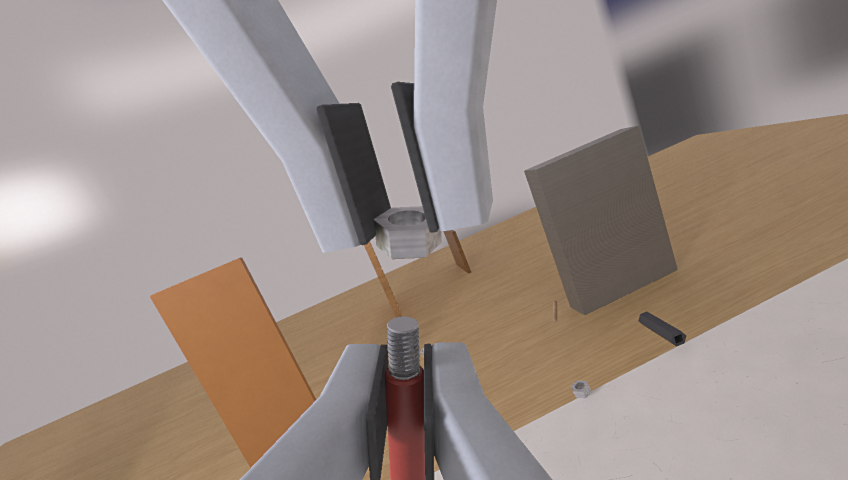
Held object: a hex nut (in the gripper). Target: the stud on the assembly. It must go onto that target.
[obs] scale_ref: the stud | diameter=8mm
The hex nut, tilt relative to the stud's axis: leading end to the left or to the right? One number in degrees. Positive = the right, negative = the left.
2.1
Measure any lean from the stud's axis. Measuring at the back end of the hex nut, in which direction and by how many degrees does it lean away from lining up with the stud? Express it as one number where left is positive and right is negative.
+2.1°
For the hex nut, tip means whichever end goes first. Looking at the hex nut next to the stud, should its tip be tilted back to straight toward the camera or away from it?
Its tip should be tilted back toward the camera.
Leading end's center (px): (409, 245)
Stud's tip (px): (402, 323)
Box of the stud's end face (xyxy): [386, 316, 418, 331]
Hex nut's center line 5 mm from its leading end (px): (407, 225)
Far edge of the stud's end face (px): (402, 316)
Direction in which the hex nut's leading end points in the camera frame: [0.04, 0.89, 0.45]
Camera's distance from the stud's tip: 9.6 cm
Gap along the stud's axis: 20.1 mm
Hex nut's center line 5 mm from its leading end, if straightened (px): (408, 223)
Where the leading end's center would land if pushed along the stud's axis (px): (411, 324)
